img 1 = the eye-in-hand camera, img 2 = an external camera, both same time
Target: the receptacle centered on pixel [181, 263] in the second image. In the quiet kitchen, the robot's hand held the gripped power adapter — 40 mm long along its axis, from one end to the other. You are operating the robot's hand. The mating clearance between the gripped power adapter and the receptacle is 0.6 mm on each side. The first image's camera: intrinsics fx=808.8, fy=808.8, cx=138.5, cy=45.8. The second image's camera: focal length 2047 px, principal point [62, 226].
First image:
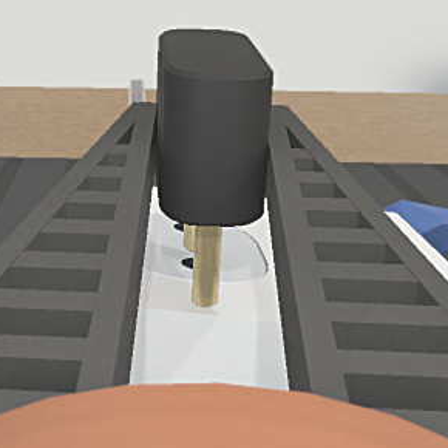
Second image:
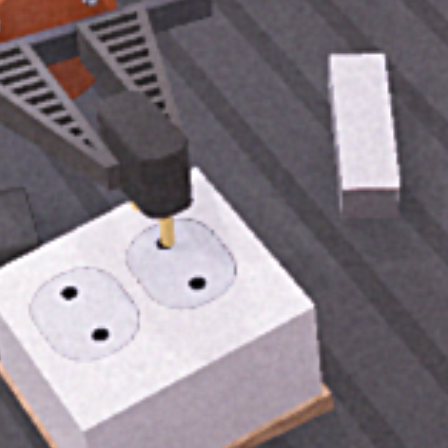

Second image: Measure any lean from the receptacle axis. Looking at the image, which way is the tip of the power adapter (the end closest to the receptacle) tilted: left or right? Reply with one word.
left

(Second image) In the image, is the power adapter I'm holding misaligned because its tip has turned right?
No

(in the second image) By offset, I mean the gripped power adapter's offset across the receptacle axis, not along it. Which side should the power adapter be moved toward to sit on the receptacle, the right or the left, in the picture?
right

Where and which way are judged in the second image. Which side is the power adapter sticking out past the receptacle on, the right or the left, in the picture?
left

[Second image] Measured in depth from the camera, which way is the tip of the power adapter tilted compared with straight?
Toward the camera

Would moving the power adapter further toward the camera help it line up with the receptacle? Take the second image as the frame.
Yes

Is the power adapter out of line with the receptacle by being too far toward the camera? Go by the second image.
No

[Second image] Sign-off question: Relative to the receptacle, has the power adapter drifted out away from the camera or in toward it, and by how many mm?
Out away from the camera, 15.6 mm

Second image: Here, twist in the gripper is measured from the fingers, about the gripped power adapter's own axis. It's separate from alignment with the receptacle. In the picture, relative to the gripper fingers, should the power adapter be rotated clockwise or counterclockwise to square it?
It should be rotated clockwise.

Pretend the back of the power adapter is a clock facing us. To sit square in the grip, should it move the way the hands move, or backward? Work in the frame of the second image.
It should move the way the hands move, 6°.

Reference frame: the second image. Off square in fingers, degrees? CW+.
-6°
